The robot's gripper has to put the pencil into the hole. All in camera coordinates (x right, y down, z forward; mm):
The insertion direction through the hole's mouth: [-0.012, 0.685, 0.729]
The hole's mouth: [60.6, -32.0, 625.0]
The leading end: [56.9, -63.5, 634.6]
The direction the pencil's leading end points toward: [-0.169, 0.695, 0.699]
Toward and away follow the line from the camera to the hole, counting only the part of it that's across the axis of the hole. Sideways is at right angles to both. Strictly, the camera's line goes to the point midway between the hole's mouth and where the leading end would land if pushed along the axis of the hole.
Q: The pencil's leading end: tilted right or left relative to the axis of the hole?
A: Left

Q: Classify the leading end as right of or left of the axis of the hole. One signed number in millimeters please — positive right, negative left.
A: -7.8

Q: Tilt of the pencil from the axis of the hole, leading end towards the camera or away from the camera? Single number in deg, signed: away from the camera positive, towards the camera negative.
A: -3

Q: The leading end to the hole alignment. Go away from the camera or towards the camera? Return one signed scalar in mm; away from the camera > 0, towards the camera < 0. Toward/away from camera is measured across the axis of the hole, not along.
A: -28.7
